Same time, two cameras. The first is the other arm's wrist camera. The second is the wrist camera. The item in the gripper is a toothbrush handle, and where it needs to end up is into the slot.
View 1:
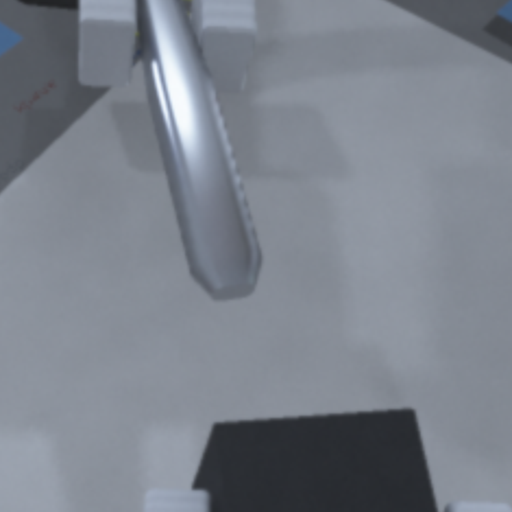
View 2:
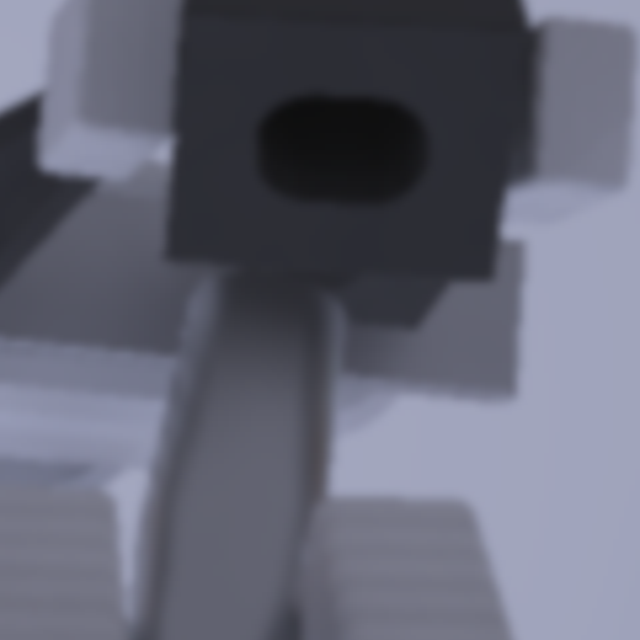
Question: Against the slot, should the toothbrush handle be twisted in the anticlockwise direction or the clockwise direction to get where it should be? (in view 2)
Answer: anticlockwise

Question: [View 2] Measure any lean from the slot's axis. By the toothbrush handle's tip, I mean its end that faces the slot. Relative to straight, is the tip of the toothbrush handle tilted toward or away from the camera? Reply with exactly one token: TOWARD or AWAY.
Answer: AWAY

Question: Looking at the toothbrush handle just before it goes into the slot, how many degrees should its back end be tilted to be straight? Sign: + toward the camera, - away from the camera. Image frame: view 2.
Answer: -2°

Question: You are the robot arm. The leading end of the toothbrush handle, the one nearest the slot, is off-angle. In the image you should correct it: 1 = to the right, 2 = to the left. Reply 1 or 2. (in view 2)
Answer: 2

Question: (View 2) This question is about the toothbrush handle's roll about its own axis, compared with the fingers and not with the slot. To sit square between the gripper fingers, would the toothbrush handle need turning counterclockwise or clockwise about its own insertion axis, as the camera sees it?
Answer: Counterclockwise
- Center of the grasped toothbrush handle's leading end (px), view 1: [233, 292]
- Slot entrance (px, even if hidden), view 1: [295, 447]
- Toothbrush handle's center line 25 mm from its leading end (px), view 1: [195, 146]
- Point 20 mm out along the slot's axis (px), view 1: [270, 313]
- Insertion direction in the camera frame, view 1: [0.12, 0.93, -0.34]
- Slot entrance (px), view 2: [340, 150]
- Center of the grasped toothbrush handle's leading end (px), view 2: [270, 294]
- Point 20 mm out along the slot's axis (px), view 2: [348, 262]
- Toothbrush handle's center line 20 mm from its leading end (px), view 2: [248, 425]
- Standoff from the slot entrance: 22.7 mm
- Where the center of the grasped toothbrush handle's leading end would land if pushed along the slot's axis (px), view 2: [269, 164]
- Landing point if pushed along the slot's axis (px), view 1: [259, 446]

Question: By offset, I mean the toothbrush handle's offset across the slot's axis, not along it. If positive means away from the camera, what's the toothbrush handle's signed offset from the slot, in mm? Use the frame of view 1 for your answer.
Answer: -2.8 mm

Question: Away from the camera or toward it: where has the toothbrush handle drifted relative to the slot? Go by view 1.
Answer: Toward it
